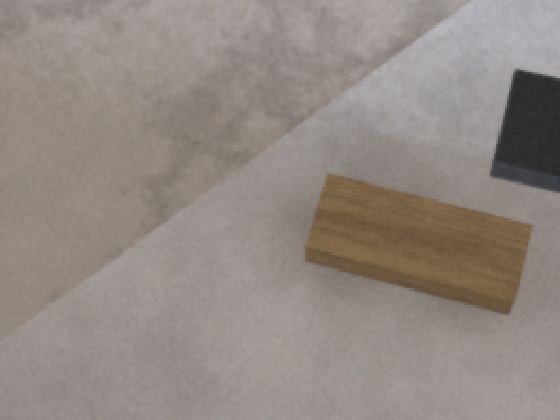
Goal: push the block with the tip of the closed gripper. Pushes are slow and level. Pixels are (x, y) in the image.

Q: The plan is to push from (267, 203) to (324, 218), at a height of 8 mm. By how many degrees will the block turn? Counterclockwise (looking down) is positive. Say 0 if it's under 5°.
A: 0
